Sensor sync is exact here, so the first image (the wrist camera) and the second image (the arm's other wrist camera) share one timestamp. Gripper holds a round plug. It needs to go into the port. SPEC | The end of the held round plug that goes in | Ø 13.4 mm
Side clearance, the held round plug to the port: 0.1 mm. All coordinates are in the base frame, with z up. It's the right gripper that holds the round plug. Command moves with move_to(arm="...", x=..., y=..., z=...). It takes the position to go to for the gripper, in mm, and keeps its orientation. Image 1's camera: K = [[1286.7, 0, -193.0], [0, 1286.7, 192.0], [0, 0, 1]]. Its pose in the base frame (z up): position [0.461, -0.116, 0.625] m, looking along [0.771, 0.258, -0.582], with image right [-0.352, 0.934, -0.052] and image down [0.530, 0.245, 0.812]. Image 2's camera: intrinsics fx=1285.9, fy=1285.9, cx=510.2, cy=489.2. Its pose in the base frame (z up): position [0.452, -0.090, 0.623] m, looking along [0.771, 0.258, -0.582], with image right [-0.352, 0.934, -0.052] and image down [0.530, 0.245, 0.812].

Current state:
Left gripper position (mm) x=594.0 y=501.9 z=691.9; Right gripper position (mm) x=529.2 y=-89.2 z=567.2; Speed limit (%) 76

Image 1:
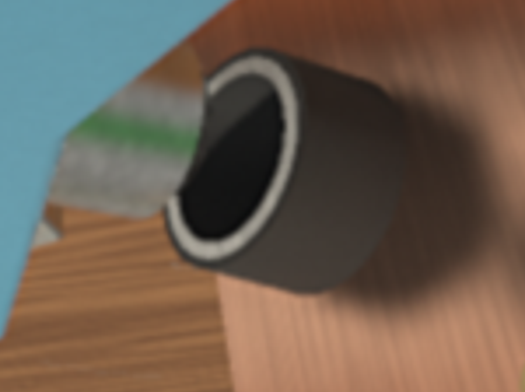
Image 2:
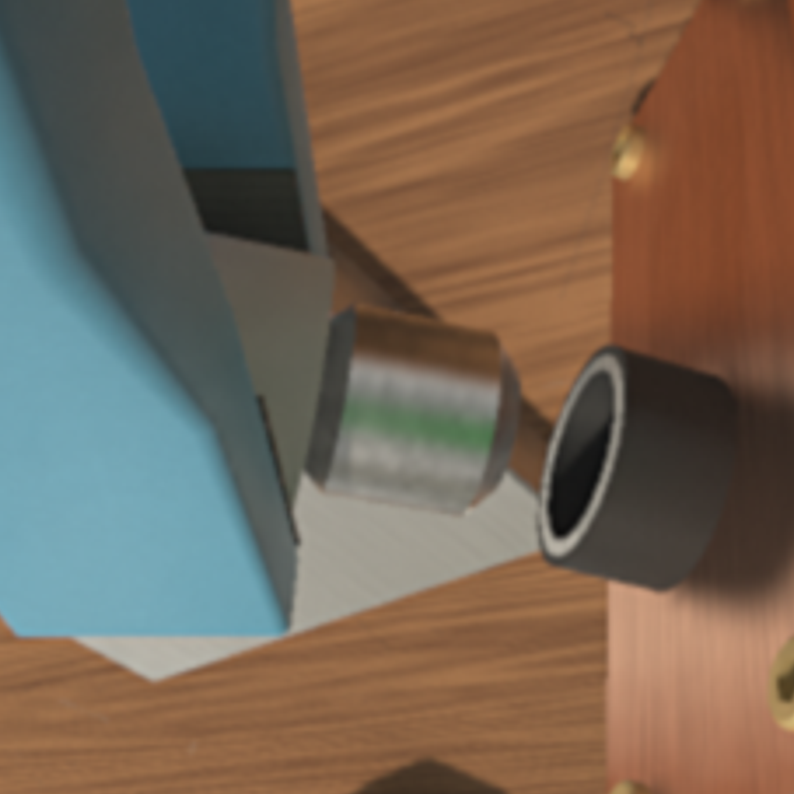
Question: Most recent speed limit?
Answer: 76%
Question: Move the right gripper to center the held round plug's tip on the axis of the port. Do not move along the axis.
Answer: move_to(arm="right", x=533.3, y=-89.2, z=564.3)
